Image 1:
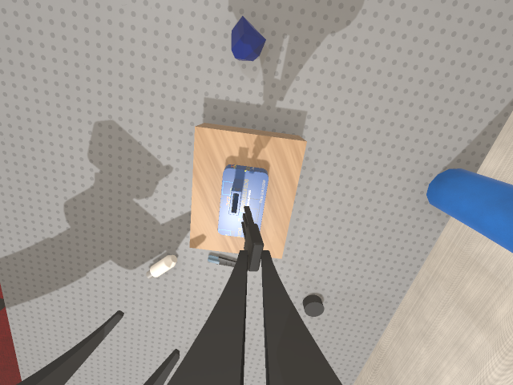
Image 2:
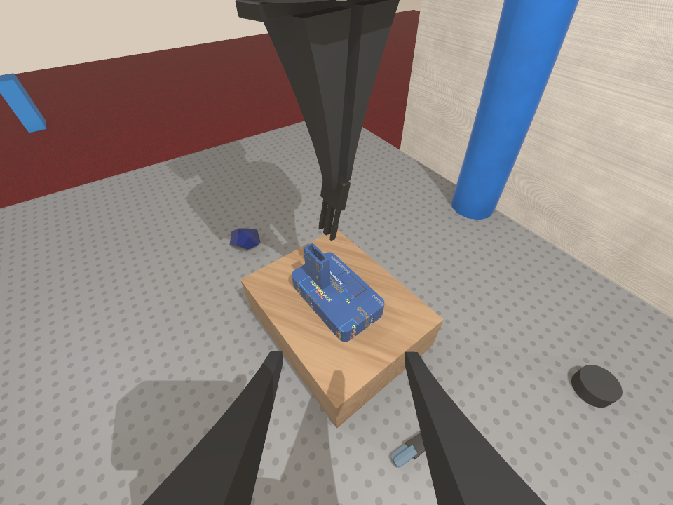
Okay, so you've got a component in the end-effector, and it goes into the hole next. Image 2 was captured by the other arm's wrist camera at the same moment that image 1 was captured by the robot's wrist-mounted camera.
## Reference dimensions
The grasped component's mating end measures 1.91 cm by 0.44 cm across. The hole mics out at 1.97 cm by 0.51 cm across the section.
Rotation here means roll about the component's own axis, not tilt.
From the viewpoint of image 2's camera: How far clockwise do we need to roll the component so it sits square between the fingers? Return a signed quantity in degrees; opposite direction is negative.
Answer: -9
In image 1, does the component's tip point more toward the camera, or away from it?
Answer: Away
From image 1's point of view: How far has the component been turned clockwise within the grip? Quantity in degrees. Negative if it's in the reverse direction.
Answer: 9
